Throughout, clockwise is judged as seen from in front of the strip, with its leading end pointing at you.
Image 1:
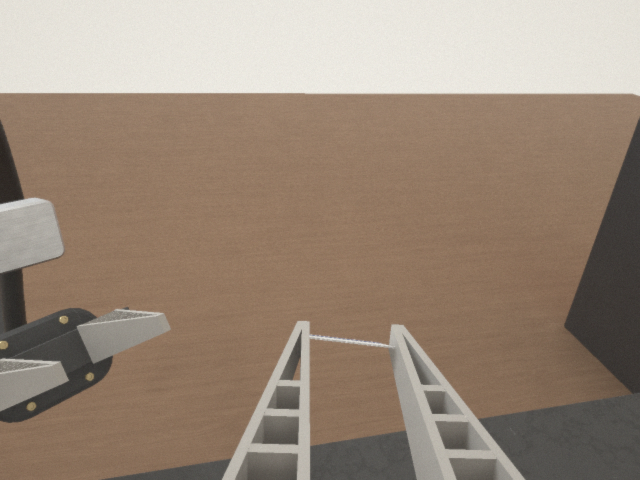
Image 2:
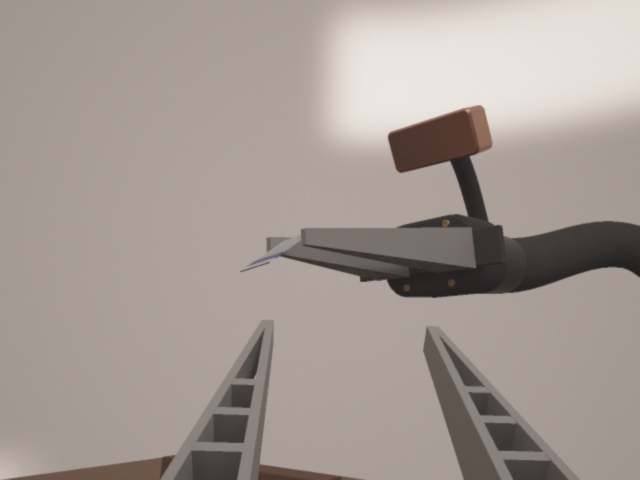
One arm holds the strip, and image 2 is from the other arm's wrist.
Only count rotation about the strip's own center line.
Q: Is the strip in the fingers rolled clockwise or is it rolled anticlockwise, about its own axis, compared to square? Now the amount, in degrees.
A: anticlockwise, 4°
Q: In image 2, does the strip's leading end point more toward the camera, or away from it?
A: toward
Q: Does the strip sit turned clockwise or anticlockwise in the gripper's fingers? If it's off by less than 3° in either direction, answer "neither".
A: anticlockwise
